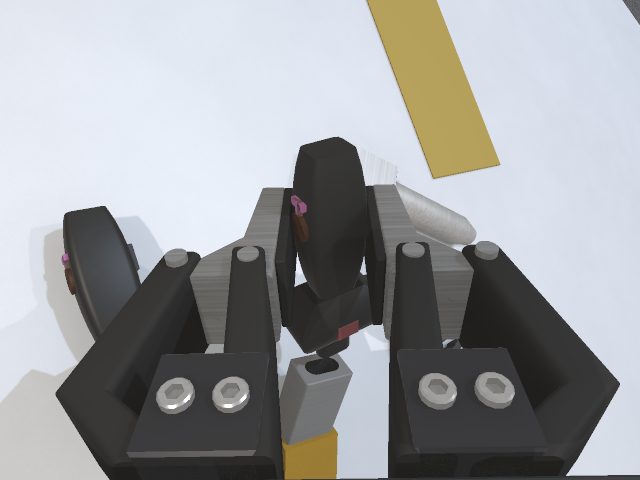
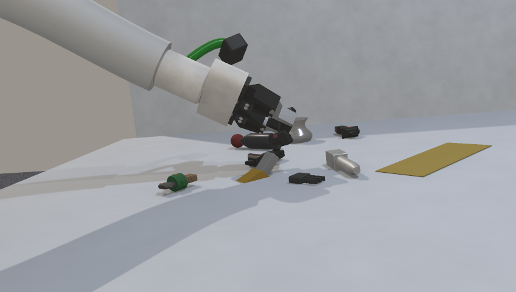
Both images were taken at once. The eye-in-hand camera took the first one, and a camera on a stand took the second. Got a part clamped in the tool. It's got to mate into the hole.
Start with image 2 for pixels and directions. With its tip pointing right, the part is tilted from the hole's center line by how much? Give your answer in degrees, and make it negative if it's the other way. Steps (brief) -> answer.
Tip at [276, 150]
50 mm back along its center line: [287, 121]
If it were straight, that would be at [294, 120]
The difference has a component of 6.1 px left
At about 0.72 px/mm, that's 6.1 / 0.72 = 8.5 mm
Its back end leans asin(8.5 / 50) = 10° that way, so its tip points right
So: 10
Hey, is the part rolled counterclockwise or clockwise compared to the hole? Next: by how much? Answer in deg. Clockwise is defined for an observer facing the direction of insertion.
0 degrees
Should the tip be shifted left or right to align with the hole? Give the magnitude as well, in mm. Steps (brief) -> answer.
Tip at [276, 150], hole at [272, 154]
Gap along the axis ≈ 7.6 mm
Pushed straight in, it lands at [273, 154]
Its miss has a component of 0.6 px right
Scale that way ≈ 0.74 px/mm
Offset = 0.6 / 0.74 = 0.8 mm
So: left, 0.8 mm
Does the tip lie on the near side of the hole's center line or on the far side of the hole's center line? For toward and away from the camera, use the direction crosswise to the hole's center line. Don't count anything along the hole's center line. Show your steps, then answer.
Image 2: tip at [276, 150], hole at [272, 154]
Image 1: tip at [332, 348], hole at [322, 365]
Let g be the gap along the axis, d the offset away from image 2's camera, and s the offset to the right in image 2
s ≈ 0.8 mm
In image 2 it looks 7.8 mm out along the axis: 0.97 g - 0.24 d = 7.8
In image 1 it looks 1.4 mm across the axis (right is positive): -0.98 d - 0.21 s = 1.4
Solving: g = 7.6 mm, d = -1.6 mm
So: near side
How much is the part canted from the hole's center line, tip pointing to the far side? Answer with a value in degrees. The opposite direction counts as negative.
-16
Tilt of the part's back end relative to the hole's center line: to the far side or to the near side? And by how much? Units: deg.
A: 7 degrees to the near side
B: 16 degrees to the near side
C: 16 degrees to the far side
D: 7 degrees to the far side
C
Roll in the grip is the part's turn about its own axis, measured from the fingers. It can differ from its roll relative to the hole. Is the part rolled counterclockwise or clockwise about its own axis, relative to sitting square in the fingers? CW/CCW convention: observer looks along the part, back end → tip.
counterclockwise
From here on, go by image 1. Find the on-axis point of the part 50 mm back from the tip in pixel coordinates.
[329, 222]
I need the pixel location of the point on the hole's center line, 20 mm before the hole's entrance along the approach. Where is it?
[338, 318]
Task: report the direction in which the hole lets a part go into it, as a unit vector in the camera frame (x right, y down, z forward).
[-0.25, 0.87, 0.43]
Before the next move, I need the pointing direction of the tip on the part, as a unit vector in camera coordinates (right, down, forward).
[0.03, 0.81, 0.58]
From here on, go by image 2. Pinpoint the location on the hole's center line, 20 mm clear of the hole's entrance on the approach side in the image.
[280, 142]
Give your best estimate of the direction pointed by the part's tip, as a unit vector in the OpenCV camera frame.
[-0.32, 0.80, -0.50]
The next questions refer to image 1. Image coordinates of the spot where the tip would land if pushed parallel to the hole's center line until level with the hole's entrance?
[326, 365]
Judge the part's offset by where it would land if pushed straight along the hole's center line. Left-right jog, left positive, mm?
1.4 mm
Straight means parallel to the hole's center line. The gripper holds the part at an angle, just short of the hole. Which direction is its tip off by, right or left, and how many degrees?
Right, 13 degrees
